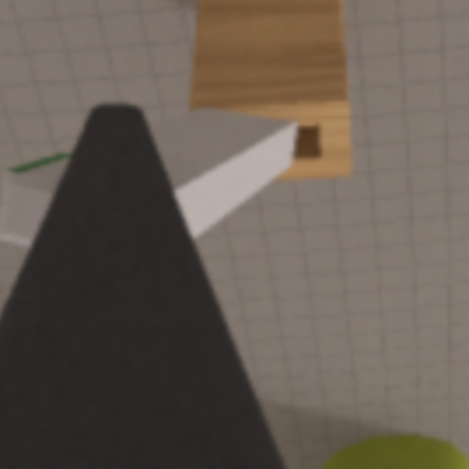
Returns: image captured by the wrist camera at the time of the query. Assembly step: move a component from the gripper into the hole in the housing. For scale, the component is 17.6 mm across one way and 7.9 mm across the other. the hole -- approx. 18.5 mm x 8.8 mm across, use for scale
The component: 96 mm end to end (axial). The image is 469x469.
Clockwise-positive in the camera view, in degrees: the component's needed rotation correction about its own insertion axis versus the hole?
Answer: -8°
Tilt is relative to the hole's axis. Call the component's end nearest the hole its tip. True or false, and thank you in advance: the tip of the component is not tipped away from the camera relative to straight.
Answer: False
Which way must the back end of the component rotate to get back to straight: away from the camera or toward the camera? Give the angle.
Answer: Away from the camera, 38°
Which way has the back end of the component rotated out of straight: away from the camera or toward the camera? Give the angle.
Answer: Toward the camera, 38°
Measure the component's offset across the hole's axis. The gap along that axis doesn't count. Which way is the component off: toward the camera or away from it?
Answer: Toward the camera, 8.5 mm.
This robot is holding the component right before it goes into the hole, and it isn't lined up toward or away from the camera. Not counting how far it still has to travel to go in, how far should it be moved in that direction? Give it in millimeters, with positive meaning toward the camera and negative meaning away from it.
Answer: -8.5 mm
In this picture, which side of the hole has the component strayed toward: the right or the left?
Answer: It has strayed toward the left.
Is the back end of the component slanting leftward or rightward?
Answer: It slants leftward.
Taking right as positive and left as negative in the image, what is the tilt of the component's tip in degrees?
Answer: 10°
